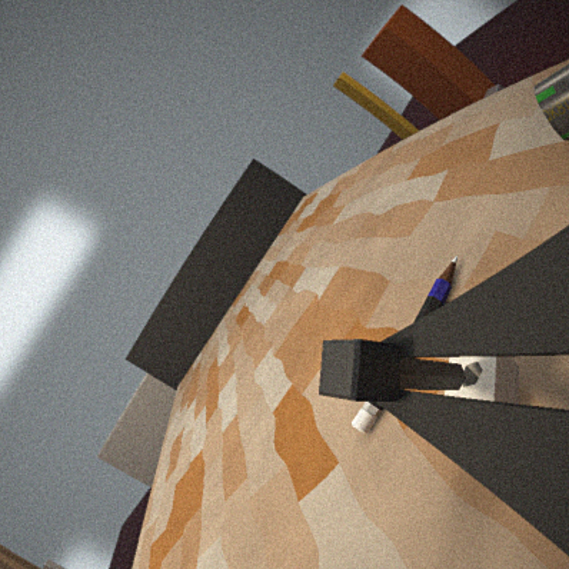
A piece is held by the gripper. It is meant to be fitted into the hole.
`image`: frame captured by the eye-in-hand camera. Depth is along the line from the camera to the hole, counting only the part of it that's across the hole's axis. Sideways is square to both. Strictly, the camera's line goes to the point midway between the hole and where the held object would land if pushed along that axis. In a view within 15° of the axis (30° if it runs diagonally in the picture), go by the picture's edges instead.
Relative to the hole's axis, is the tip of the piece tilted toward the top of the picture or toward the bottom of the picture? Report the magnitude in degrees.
Up, 18°
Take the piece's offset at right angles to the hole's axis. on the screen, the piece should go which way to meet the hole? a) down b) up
b
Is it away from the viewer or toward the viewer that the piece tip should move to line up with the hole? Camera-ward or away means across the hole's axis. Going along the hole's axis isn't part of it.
Away
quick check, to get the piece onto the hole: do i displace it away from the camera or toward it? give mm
away from the camera, 3.1 mm
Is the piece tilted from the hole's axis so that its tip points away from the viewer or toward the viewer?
Away
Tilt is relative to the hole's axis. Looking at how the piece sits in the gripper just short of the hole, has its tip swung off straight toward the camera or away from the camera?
Its tip has swung 22° away from the camera.
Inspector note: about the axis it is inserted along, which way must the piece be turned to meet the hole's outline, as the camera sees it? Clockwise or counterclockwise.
counterclockwise
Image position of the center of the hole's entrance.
[470, 374]
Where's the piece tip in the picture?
[454, 376]
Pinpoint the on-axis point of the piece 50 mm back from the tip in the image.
[348, 369]
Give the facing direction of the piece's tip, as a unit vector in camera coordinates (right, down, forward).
[0.93, 0.10, 0.35]
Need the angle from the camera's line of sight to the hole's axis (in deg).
47°
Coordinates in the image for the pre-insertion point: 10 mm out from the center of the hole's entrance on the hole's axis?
[455, 359]
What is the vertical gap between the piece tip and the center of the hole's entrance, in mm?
8.3 mm
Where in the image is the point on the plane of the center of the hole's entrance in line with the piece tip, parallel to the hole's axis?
[466, 388]
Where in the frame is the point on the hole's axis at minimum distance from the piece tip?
[458, 362]
